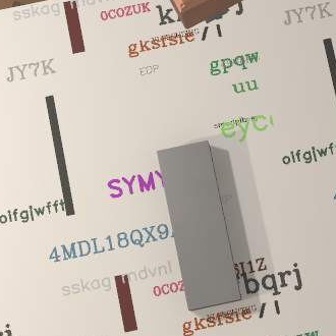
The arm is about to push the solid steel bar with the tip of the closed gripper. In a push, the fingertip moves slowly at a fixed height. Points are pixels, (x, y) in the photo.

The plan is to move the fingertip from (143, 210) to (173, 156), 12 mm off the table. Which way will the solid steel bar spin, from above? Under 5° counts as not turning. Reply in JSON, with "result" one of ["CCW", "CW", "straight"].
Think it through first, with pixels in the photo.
In the photo, it goes mostly up.
The center of mass is at (199, 225).
The push's line passes left of the center of mass.
Pushing up, left of the center of mass, turns it clockwise.
Answer: {"result": "CW"}
